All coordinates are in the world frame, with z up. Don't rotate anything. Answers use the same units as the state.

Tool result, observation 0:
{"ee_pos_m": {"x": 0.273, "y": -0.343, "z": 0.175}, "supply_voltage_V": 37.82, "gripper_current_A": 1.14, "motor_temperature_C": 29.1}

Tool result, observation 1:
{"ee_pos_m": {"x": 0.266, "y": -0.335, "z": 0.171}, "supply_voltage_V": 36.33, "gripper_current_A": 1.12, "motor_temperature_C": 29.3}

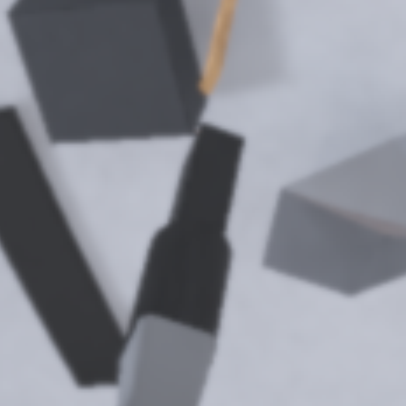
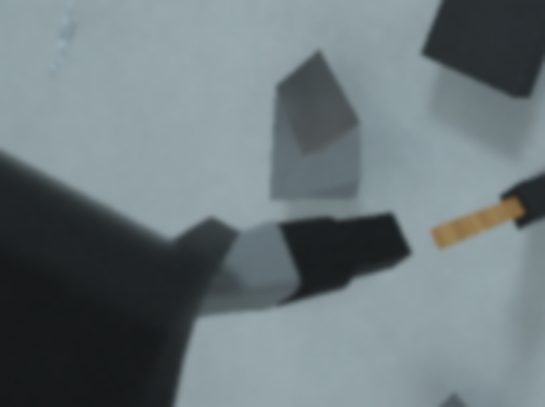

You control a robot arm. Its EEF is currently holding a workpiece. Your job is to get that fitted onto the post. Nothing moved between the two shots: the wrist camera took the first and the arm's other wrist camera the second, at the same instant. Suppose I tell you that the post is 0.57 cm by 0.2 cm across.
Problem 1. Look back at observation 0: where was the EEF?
{"x": 0.273, "y": -0.343, "z": 0.175}
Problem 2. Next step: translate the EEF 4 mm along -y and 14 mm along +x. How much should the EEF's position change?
{"x": 0.014, "y": -0.004, "z": 0.000}
